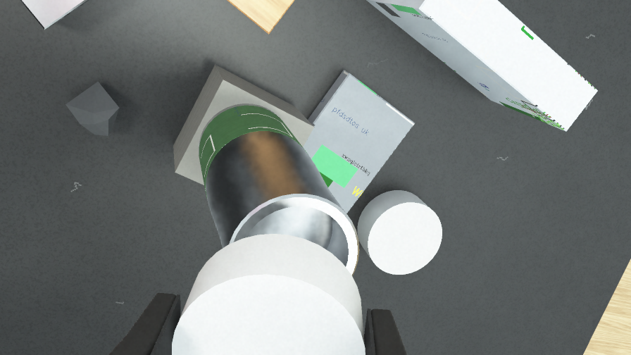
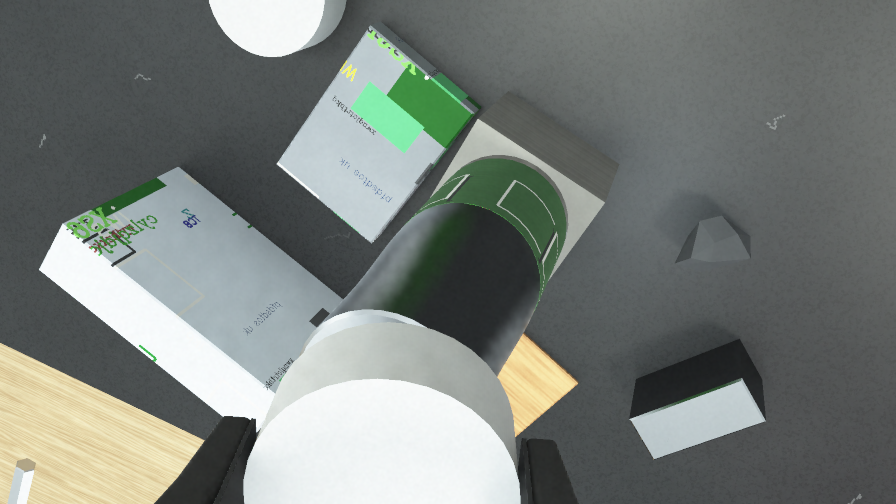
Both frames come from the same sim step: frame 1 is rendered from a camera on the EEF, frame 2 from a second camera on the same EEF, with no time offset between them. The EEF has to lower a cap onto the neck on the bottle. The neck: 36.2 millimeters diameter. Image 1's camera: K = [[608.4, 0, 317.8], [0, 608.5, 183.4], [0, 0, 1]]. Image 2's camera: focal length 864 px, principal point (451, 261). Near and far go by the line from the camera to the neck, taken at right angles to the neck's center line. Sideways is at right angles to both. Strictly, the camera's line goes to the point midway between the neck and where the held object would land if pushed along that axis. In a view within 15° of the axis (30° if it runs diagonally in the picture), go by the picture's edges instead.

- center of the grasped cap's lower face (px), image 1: (276, 310)
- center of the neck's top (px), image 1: (295, 258)
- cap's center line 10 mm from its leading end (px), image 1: (272, 335)
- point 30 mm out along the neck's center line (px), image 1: (322, 318)
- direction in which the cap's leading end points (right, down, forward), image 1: [0.02, -0.36, 0.93]
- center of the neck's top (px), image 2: (382, 397)
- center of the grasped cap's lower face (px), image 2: (392, 432)
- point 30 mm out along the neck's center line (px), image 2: (317, 493)
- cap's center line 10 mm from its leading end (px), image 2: (387, 466)
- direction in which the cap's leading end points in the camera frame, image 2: [0.02, -0.36, 0.93]
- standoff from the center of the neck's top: 17.0 mm
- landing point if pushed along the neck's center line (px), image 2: (422, 382)
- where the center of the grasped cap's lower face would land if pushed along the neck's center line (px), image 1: (265, 277)

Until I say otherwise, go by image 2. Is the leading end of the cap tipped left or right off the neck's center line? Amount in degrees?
12° left

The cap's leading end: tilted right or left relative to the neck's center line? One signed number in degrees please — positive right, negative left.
-12

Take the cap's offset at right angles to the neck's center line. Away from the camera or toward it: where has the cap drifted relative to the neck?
Toward it

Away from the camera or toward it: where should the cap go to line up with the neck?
Away from it

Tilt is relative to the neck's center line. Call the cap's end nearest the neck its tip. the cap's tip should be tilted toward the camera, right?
yes
